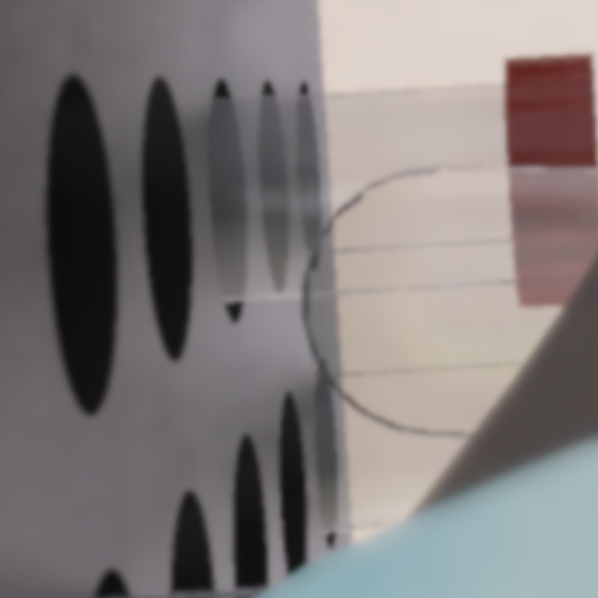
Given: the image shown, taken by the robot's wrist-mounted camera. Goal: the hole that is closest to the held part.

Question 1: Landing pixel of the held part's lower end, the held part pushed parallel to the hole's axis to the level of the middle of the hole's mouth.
(109, 310)
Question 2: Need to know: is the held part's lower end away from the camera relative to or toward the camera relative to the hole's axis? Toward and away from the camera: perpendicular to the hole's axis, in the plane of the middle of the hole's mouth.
Away
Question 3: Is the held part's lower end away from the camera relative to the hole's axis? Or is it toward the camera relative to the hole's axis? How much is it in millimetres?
5 mm away
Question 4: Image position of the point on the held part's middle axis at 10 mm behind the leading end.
(502, 302)
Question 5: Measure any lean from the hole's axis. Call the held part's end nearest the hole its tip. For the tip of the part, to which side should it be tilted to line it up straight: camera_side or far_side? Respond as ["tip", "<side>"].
["tip", "camera_side"]
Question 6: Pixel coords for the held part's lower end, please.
(305, 297)
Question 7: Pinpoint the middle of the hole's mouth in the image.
(84, 244)
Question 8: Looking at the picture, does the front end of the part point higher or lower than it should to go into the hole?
higher
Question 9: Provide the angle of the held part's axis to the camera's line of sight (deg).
81
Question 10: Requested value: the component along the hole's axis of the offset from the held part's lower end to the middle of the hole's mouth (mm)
10
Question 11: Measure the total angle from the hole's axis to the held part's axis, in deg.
5
